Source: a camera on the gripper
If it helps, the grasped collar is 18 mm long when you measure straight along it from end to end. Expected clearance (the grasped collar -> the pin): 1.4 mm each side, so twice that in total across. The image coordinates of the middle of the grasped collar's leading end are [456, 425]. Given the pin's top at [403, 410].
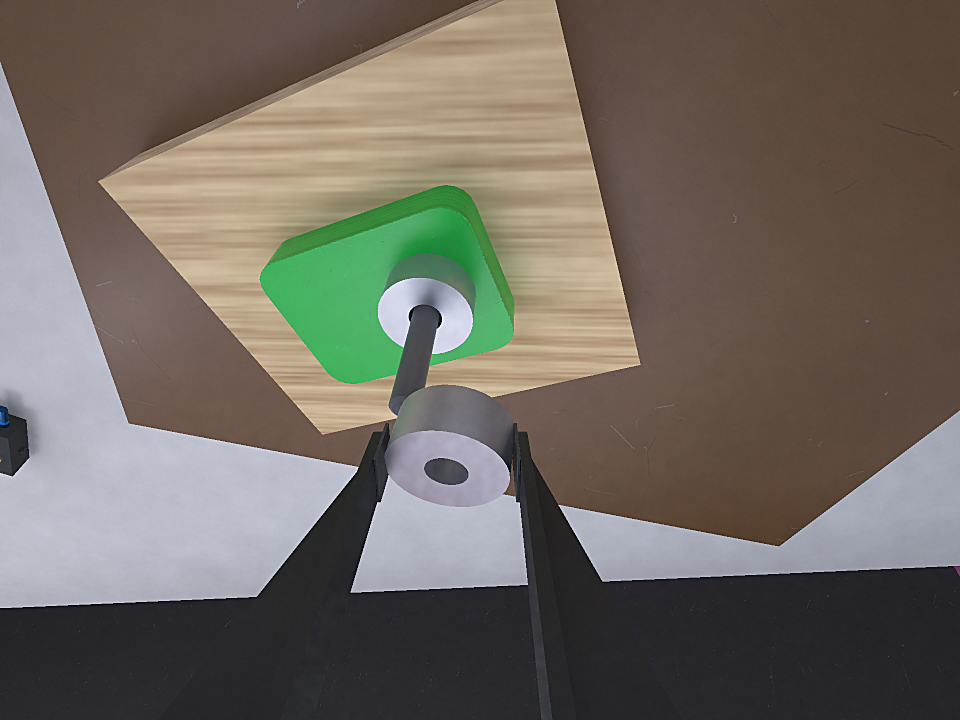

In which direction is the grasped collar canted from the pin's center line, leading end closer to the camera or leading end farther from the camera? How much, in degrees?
closer, 2°
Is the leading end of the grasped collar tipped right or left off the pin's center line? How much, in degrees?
right, 4°
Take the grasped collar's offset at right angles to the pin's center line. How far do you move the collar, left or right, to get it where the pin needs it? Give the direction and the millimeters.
17.2 mm left
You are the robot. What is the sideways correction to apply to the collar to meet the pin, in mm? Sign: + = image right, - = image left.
-17.2 mm
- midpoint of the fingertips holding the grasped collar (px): [451, 443]
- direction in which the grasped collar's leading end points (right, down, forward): [0.13, -0.67, 0.73]
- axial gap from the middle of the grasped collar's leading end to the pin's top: 3.3 mm
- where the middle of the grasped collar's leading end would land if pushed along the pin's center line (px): [457, 417]
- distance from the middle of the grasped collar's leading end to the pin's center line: 17.2 mm
